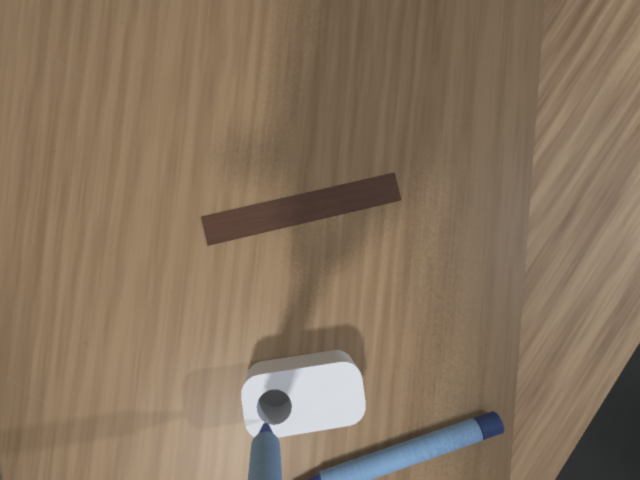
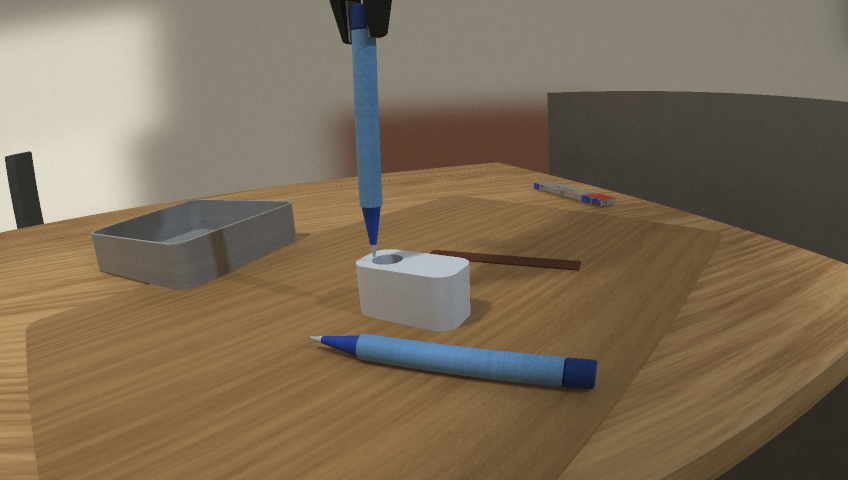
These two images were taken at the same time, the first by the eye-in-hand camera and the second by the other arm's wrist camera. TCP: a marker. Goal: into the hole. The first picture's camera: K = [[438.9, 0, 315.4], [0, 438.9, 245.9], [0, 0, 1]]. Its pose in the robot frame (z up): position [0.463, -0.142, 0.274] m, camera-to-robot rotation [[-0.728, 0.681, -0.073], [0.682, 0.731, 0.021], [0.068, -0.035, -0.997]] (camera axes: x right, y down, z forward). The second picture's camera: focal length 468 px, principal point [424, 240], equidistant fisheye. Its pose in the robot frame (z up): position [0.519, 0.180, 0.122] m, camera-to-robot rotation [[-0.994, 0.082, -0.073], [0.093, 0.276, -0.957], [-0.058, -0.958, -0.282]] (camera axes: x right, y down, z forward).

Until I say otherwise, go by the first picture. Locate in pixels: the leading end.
[265, 421]
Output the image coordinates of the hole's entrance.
[274, 407]
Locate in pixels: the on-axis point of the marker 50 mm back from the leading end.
[265, 464]
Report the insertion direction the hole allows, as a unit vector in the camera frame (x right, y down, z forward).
[-0.07, 0.03, 1.00]
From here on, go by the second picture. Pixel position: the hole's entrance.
[387, 259]
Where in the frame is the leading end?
[374, 256]
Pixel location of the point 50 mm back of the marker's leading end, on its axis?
[369, 174]
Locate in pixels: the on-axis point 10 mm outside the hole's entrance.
[385, 243]
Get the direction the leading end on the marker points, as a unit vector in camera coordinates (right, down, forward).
[0.03, 0.95, 0.31]
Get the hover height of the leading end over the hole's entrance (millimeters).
3.0 mm
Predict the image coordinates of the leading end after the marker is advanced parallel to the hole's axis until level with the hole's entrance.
[374, 261]
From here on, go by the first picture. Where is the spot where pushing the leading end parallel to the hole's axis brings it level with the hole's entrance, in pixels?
[266, 419]
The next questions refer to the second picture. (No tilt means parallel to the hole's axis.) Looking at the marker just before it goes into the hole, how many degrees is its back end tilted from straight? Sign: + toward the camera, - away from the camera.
+2°
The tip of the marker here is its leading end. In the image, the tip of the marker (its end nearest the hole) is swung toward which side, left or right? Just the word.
left
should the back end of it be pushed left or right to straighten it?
left
